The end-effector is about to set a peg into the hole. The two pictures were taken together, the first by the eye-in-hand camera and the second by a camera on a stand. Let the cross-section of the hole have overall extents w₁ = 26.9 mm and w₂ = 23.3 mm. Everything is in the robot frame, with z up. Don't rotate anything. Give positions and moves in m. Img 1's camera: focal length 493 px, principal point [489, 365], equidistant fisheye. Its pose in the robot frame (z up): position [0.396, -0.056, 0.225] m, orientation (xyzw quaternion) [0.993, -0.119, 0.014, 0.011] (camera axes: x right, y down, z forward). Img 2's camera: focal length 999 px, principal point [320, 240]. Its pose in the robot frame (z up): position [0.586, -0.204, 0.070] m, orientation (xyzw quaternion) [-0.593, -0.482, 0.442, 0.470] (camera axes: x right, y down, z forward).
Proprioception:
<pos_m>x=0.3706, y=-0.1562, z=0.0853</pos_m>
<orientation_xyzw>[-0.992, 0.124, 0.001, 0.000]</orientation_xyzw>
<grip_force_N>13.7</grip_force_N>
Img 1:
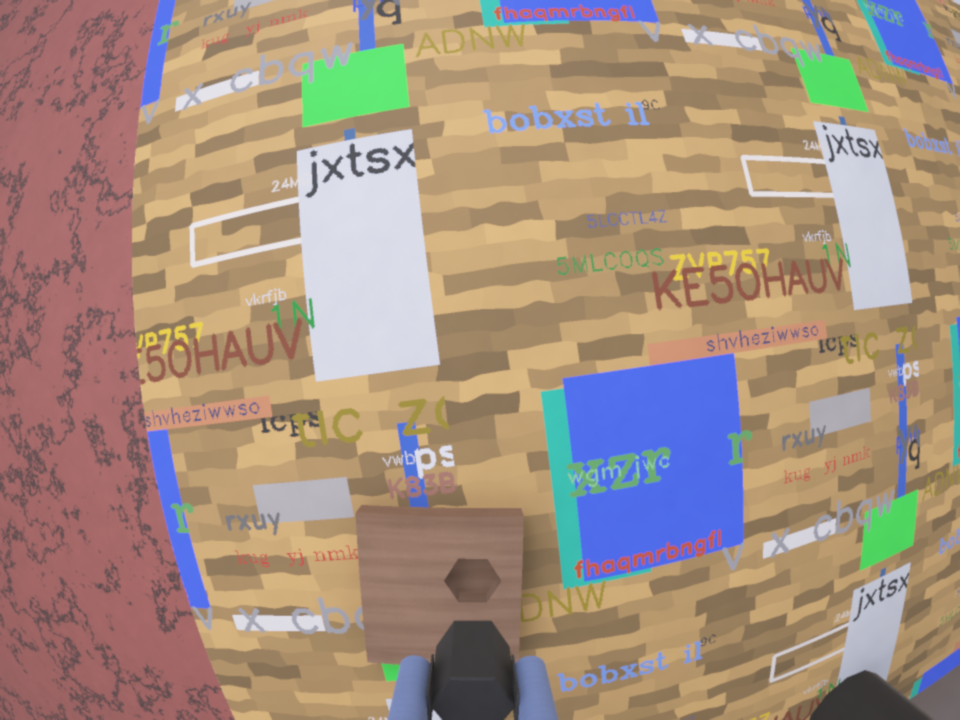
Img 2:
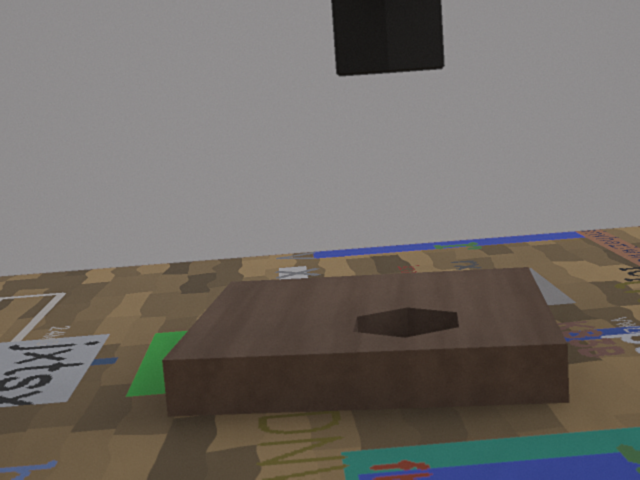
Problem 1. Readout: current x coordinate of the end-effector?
0.3706
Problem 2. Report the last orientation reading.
[-0.992, 0.124, 0.001, 0.000]
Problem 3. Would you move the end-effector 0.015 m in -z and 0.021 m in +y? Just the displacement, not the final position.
x=0.0000, y=0.0210, z=-0.0150
